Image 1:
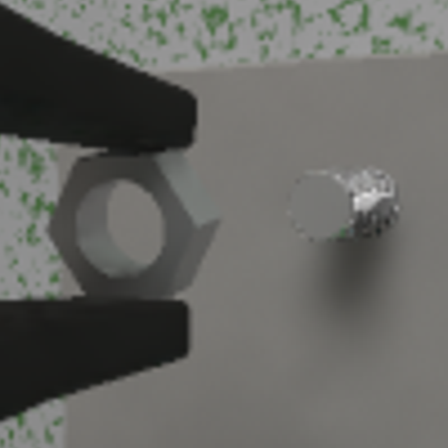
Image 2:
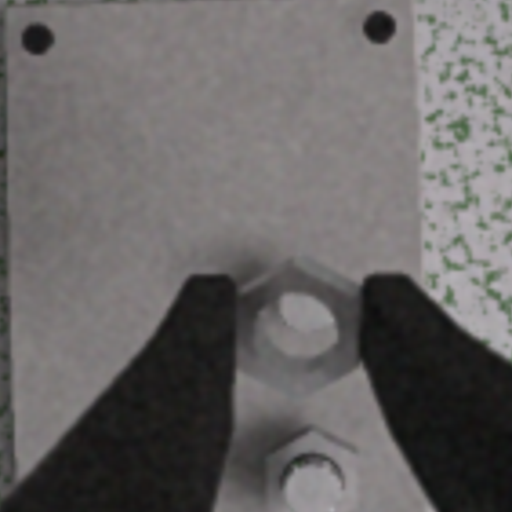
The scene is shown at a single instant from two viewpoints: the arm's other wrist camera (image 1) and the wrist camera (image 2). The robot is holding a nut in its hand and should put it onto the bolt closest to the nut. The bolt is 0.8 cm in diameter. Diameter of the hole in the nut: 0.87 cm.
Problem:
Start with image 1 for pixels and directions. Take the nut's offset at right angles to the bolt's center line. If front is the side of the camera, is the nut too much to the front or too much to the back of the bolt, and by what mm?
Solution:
Too much to the back, 1.3 mm.
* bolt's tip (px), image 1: [319, 205]
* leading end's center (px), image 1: [149, 218]
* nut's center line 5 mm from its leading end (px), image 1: [127, 225]
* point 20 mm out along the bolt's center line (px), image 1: [229, 212]
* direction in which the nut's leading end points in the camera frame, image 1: [0.42, -0.11, 0.90]
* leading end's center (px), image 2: [302, 318]
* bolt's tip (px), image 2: [307, 305]
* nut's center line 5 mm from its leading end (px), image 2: [297, 330]
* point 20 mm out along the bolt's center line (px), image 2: [305, 319]
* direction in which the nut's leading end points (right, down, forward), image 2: [0.16, -0.02, 0.99]
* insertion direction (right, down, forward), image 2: [0.06, 0.13, 0.99]
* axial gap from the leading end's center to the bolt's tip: 33.1 mm
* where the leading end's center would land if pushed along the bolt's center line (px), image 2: [306, 295]
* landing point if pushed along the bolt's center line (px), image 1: [309, 206]
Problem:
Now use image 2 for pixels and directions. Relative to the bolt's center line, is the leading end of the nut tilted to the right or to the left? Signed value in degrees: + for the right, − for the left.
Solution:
6
